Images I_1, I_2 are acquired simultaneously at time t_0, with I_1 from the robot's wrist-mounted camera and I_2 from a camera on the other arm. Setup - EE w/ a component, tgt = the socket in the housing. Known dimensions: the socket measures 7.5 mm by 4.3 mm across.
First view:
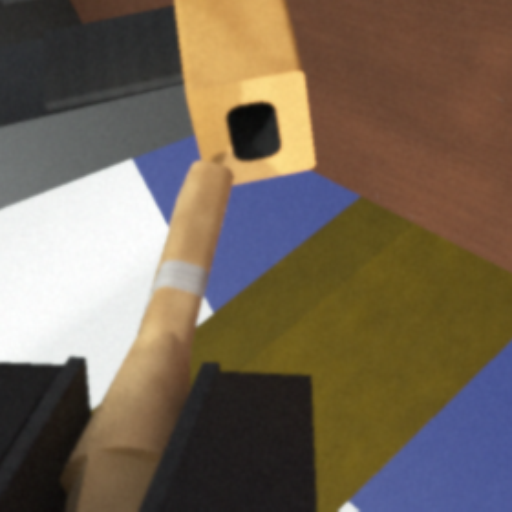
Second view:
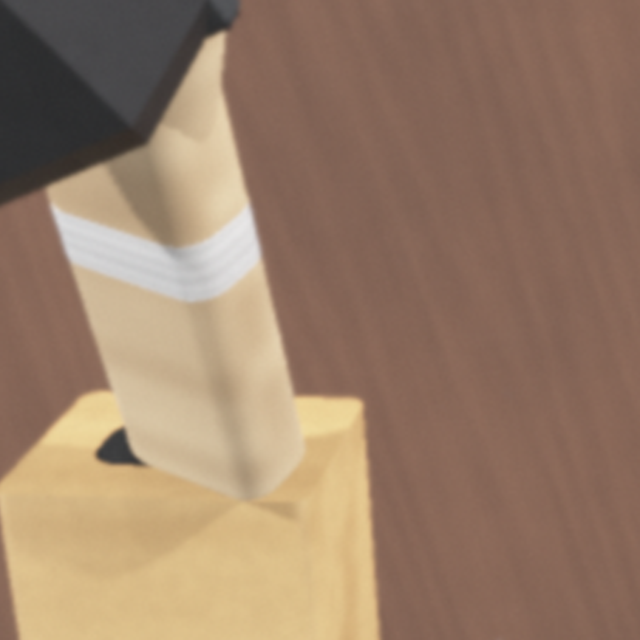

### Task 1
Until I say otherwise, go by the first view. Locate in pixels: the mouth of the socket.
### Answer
[254, 132]
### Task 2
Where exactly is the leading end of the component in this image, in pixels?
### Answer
[206, 185]
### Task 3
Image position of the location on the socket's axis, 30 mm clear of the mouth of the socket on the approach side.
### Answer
[314, 462]
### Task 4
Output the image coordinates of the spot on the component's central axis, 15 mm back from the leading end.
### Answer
[163, 341]
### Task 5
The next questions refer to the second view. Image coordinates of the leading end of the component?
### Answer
[220, 452]
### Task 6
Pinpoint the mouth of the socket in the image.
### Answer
[189, 443]
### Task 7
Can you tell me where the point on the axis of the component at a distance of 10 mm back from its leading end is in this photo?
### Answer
[164, 254]
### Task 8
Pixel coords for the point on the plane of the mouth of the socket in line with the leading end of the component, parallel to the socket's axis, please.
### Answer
[225, 499]
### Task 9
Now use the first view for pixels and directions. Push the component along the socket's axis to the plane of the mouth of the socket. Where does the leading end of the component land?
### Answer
[203, 166]
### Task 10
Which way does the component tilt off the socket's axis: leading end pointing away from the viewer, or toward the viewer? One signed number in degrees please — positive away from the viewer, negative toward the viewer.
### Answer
0
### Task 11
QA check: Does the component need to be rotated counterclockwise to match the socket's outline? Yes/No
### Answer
Yes
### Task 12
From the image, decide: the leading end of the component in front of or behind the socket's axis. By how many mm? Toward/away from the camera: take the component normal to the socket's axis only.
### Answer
Behind, 3 mm
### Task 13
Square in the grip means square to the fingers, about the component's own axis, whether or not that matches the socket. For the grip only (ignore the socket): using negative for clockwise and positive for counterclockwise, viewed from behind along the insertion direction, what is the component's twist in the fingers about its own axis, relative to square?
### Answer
-24°
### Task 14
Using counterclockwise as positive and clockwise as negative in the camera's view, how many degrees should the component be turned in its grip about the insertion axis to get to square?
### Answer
+24°
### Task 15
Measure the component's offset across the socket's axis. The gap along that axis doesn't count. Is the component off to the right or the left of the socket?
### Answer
It's off to the left.
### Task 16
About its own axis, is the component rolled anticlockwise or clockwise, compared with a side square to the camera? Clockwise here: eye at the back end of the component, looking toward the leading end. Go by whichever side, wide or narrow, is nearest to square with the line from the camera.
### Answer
Clockwise
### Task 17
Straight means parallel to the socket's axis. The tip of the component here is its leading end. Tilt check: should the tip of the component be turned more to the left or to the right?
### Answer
left
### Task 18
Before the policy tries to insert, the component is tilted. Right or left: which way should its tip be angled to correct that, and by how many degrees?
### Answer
Left, 18 degrees
